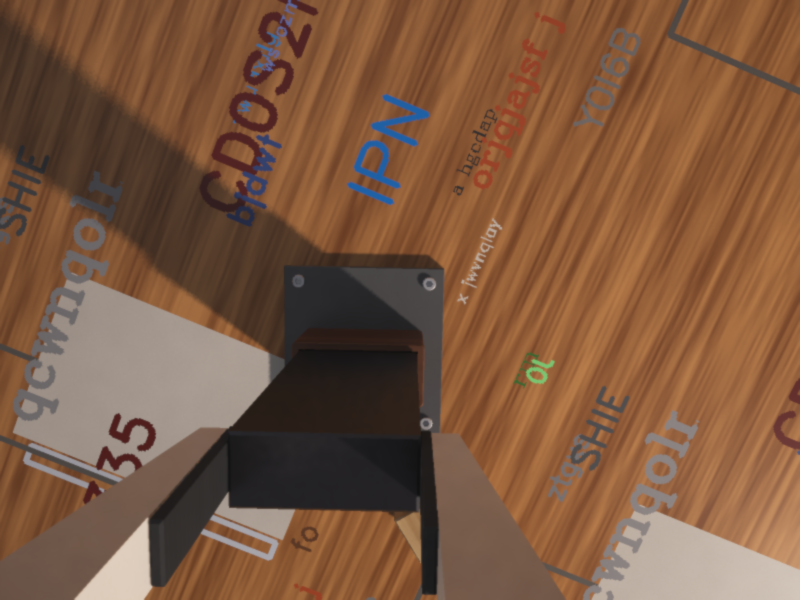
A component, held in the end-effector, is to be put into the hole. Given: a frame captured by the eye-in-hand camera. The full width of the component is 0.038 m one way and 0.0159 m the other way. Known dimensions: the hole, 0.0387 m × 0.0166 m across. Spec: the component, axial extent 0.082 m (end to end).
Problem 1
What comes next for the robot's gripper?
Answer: It's lined up and straight, so slide it straight in.
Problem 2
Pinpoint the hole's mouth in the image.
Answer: [357, 375]
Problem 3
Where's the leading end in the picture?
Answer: [357, 375]
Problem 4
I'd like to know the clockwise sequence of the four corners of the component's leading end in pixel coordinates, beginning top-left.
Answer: [301, 352], [414, 354], [413, 398], [301, 396]
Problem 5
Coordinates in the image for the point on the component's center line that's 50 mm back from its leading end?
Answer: [341, 423]
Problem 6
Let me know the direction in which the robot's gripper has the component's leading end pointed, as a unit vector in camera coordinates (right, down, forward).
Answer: [0.01, -0.12, 0.99]
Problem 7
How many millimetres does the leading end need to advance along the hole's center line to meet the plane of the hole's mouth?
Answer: Unclear from nearly end-on: about 0 to 12 mm. A side view would help.
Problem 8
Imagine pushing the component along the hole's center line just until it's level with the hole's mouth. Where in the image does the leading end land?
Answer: [357, 375]
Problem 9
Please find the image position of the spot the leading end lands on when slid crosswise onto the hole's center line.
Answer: [357, 375]
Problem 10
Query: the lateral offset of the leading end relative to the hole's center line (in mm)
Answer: 0.1 mm
